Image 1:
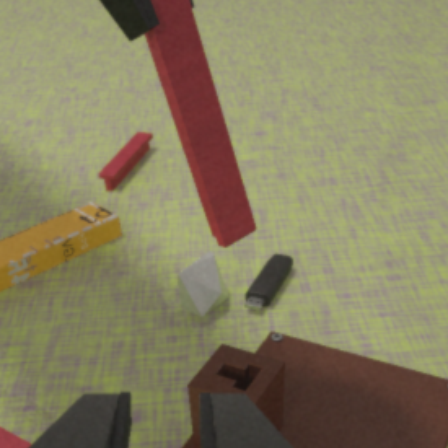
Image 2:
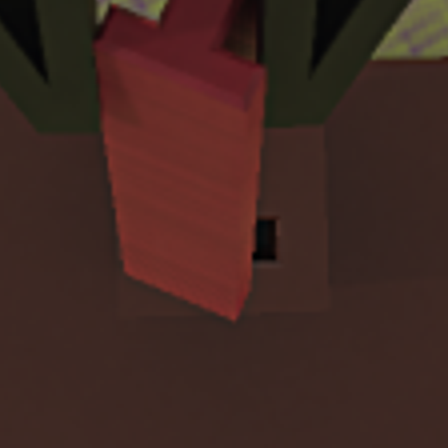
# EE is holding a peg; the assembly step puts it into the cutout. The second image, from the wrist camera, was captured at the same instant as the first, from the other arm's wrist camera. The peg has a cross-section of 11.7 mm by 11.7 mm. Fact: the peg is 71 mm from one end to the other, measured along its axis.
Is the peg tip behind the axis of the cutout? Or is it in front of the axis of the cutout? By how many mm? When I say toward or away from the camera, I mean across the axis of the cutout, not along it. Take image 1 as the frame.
in front, 2.6 mm

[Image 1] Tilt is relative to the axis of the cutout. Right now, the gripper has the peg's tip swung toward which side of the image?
Right

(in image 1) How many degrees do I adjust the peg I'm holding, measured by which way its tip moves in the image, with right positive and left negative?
-15°

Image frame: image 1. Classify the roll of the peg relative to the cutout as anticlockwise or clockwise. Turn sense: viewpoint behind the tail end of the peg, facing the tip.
clockwise

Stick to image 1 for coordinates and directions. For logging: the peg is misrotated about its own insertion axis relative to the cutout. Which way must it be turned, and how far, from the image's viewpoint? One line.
counterclockwise 26 degrees

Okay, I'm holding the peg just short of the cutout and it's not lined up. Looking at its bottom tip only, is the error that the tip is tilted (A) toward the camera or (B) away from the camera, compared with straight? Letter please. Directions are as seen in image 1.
A

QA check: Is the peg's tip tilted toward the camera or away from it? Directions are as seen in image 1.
The tip is tilted 8° toward the camera.

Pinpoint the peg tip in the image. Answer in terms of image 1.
(230, 237)

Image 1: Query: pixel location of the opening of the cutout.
(236, 373)

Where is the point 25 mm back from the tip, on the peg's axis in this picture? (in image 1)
(202, 151)

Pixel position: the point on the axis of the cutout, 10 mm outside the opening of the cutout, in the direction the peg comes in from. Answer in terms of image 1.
(235, 350)

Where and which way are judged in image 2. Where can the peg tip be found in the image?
(204, 245)

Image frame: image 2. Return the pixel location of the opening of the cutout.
(221, 208)

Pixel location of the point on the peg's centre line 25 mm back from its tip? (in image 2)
(204, 178)

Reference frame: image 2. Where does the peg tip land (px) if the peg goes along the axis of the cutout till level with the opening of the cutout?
(200, 216)

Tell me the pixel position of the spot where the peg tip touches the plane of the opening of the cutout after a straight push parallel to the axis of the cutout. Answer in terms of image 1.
(235, 378)
